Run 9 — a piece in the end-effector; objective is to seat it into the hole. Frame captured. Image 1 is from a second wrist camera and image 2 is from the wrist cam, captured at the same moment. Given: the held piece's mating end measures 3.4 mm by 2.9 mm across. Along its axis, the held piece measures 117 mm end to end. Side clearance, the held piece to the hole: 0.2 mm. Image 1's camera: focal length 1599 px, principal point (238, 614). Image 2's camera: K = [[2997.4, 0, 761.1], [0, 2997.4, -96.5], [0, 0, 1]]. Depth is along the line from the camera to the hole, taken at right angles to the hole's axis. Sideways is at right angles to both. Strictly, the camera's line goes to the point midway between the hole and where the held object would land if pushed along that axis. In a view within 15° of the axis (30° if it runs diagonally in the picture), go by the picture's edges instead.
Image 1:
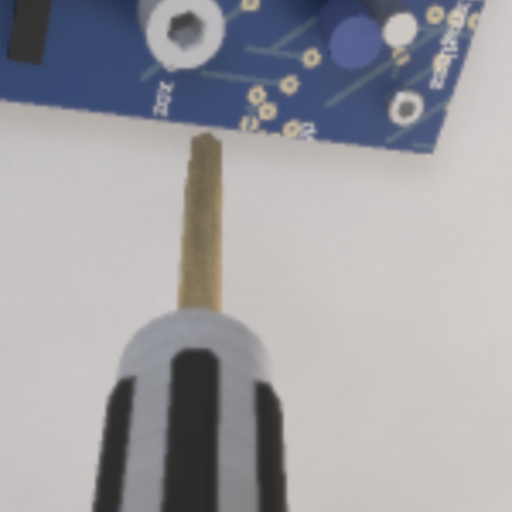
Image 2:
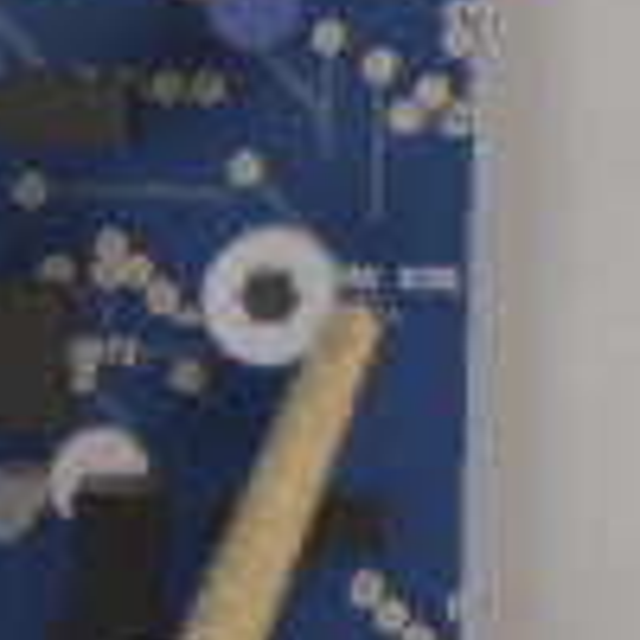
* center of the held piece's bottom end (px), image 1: (205, 148)
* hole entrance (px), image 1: (185, 30)
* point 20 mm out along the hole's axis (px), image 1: (231, 126)
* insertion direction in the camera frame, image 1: [-0.23, -0.68, 0.69]
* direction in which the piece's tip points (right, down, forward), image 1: [0.00, -0.57, 0.82]
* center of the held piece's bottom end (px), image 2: (349, 325)
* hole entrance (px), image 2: (268, 299)
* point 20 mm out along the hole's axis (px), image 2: (246, 342)
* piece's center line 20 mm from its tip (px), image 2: (288, 478)
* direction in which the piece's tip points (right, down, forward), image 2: [0.02, -0.24, 0.97]
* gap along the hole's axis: 14 mm
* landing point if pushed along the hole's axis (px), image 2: (357, 297)
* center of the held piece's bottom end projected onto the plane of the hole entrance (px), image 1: (176, 81)

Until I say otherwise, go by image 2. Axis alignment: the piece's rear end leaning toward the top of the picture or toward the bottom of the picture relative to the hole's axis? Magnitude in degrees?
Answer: down, 15°

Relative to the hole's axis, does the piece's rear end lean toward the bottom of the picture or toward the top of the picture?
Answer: down

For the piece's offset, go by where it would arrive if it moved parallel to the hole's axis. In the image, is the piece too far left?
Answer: No

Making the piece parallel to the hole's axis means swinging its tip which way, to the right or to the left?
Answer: left

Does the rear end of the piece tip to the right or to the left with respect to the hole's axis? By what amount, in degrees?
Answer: left, 7°

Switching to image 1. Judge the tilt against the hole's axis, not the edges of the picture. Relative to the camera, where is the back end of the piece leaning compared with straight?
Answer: Toward the camera

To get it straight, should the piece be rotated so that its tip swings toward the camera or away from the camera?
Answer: Toward the camera
